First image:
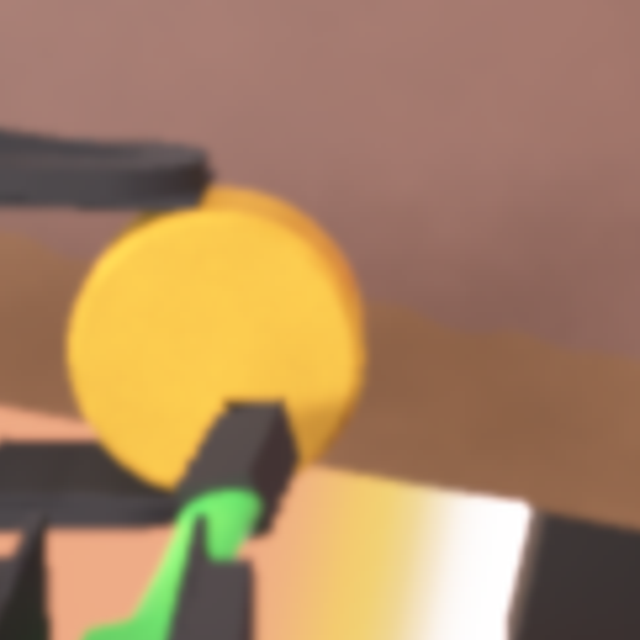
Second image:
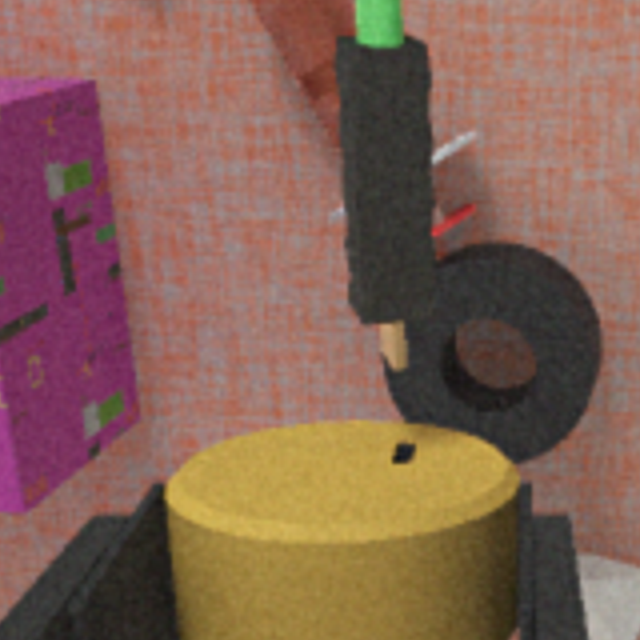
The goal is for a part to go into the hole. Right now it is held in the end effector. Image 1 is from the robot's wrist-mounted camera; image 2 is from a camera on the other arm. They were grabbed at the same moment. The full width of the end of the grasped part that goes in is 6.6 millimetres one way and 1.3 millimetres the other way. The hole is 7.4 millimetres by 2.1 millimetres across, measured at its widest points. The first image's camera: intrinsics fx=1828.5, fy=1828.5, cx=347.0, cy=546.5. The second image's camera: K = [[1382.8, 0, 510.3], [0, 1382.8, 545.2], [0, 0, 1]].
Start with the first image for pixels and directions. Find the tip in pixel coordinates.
(264, 423)
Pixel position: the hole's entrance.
(253, 407)
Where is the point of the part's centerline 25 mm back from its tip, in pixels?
(229, 496)
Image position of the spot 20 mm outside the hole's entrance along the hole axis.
(244, 461)
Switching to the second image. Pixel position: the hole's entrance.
(404, 453)
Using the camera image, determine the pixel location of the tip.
(394, 360)
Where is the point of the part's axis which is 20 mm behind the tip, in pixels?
(385, 154)
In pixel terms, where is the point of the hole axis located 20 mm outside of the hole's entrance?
(398, 252)
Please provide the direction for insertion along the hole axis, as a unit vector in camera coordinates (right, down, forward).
[0.00, 0.93, 0.37]
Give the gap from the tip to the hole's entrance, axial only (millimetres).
9 mm
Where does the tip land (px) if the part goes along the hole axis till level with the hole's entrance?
(397, 448)
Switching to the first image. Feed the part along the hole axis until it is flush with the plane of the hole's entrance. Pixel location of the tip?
(267, 400)
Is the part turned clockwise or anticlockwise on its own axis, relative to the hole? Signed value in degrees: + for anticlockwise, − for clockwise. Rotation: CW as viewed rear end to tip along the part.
+16
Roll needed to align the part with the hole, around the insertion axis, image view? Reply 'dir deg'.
cw 16
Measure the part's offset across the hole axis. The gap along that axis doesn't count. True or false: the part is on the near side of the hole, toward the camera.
True
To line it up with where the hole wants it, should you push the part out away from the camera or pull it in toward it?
Push out
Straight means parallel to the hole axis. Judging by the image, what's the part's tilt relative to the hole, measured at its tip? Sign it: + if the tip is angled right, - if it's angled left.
5°
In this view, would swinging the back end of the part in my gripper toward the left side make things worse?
Yes
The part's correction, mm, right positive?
-1 mm
